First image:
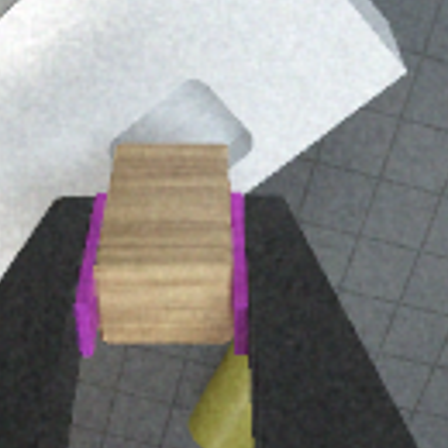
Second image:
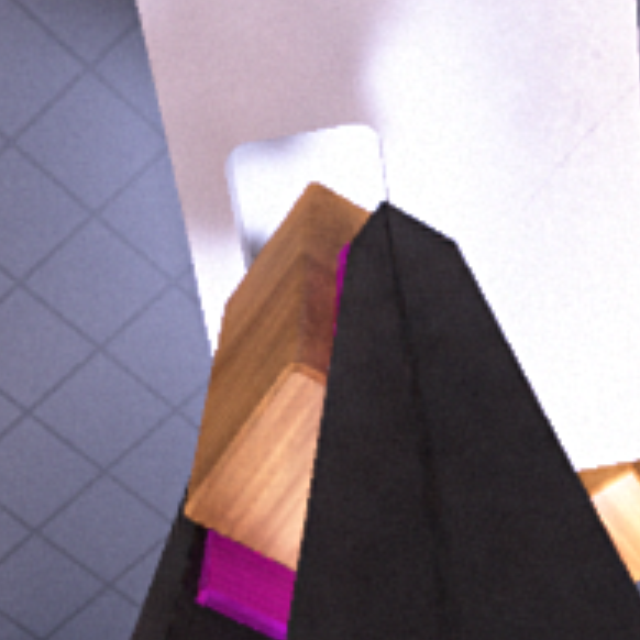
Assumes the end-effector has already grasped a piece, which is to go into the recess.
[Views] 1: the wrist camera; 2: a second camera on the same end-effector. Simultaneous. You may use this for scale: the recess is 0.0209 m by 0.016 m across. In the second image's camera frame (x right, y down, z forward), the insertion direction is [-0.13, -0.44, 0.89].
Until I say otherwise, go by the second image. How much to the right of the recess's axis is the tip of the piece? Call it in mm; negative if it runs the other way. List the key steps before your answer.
Leading end at (319, 272), recess at (315, 226)
Gap along the axis ≈ 11.0 mm
Pushed straight in, it lands at (313, 223)
Its miss has a component of 2.3 px to the left
Scale that way ≈ 9.71 px/mm
Offset = 2.3 / 9.71 = 0.2 mm
Final answer: -0.2

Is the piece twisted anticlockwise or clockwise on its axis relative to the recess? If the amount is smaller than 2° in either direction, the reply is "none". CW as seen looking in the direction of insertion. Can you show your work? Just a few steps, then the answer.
Across its leading end, its midline runs from (269, 245) to (368, 299)
Matched to the recess, that would run from (262, 279) to (376, 266)
So it's rolled about 40° clockwise
Final answer: clockwise

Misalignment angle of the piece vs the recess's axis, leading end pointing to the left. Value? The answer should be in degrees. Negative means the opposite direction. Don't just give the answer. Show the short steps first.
Leading end at (319, 272)
30 mm back along its center line: (304, 454)
If it were straight, that would be at (341, 448)
The difference has a component of 38.0 px to the left
At about 12.67 px/mm, that's 38.0 / 12.67 = 3.0 mm
Its back end leans asin(3.0 / 30) = 6° that way, so its leading end points to the right
Final answer: -6

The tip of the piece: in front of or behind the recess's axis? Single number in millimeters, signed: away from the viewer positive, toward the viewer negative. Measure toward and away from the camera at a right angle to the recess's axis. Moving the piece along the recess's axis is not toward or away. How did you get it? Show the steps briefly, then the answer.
The second image: leading end at (319, 272), recess at (315, 226)
The first image: leading end at (173, 177), recess at (180, 146)
Let g be the gap along the axis, d the offset away from the second image's camera, and s the offset to the right in the second image
s ≈ -0.2 mm
In the second image it looks 4.5 mm out along the axis: 0.44 g + 0.9 d = 4.5
In the first image it looks 4.8 mm out along the axis: 0.4 g - 0.72 d - 0.56 s = 4.8
Solving: g = 11.0 mm, d = -0.4 mm
Final answer: -0.4

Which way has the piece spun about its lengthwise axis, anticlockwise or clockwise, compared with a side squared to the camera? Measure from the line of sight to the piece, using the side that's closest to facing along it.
clockwise
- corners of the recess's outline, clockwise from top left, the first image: (101, 149), (196, 72), (261, 144), (166, 216)
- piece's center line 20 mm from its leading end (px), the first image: (168, 249)
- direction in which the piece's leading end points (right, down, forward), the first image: [-0.03, -0.45, 0.89]
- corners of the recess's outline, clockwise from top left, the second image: (220, 146), (378, 121), (405, 300), (256, 325)
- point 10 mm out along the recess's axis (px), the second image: (321, 270)
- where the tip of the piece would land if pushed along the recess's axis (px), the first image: (179, 149)
